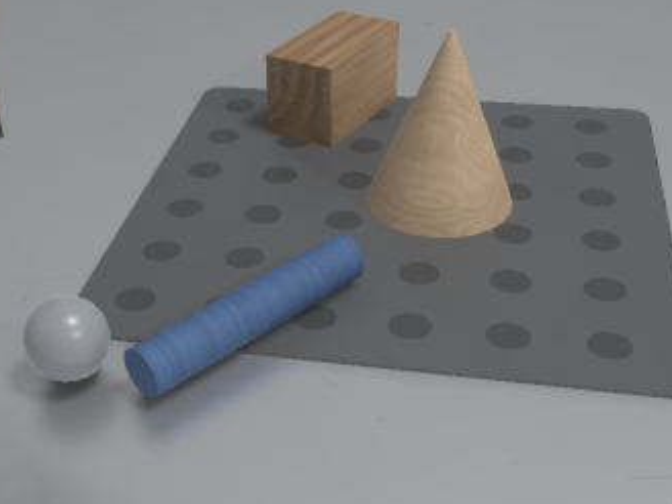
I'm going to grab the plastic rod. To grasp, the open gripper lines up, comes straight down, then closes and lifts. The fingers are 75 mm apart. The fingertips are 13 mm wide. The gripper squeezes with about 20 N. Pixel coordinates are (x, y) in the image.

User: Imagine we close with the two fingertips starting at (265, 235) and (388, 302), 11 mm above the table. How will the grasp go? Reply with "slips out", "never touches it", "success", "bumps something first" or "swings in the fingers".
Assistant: success
